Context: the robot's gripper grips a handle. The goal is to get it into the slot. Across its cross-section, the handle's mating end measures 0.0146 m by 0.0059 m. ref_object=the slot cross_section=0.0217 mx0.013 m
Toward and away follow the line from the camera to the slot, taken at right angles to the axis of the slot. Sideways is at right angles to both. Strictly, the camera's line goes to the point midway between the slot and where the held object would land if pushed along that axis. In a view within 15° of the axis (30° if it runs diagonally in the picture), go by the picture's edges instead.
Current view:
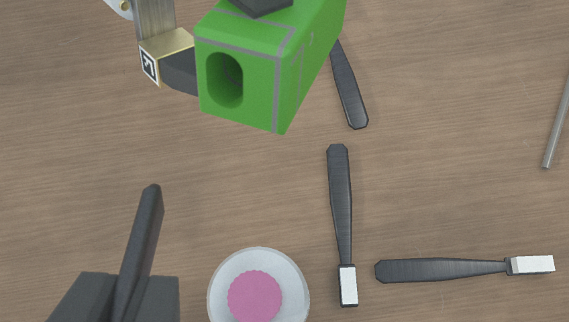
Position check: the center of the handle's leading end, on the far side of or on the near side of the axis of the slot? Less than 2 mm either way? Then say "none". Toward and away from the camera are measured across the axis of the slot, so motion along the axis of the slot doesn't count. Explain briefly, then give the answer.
Leading end at [156, 192], slot at [224, 81]
Gap along the axis ≈ 30.0 mm
Pushed straight in, it lands at [198, 134]
Its miss has a component of 57.8 px to the far side
Scale that way ≈ 1.98 px/mm
Offset = 57.8 / 1.98 = 29.2 mm
Answer: Far side

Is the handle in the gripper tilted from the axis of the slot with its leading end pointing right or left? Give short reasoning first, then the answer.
Leading end at [156, 192]
30 mm back along its center line: [135, 274]
If it were straight, that would be at [101, 266]
The difference has a component of 30.7 px right
At about 3.58 px/mm, that's 30.7 / 3.58 = 8.6 mm
Its back end leans asin(8.6 / 30) = 17° that way, so its leading end points left
Answer: Left

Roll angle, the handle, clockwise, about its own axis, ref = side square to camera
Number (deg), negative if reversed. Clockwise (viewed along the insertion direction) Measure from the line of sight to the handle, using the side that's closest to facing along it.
-16
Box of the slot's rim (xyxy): [205, 51, 243, 108]
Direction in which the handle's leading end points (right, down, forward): [0.02, -0.72, 0.69]
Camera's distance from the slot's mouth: 16.1 cm
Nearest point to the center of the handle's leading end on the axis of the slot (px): [179, 140]
